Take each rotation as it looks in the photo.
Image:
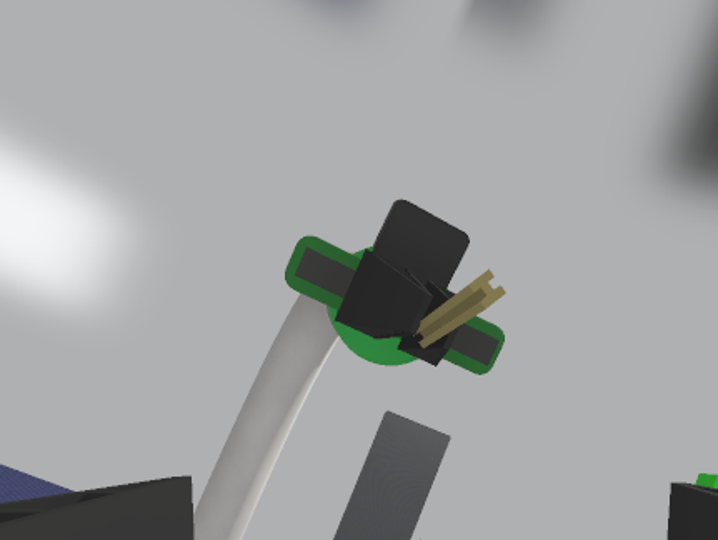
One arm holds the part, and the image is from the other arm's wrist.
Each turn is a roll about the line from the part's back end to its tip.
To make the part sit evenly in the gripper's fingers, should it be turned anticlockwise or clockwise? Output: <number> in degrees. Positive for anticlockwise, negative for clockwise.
+30
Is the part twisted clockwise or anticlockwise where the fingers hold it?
Clockwise
